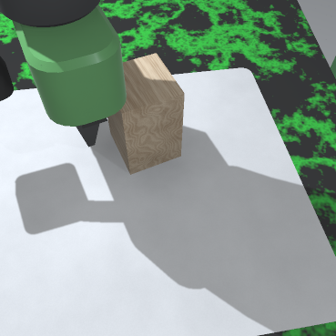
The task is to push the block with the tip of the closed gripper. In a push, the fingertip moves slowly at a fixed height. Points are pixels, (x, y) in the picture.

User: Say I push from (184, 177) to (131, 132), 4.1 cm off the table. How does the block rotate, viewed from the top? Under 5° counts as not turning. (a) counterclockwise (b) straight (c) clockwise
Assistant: c
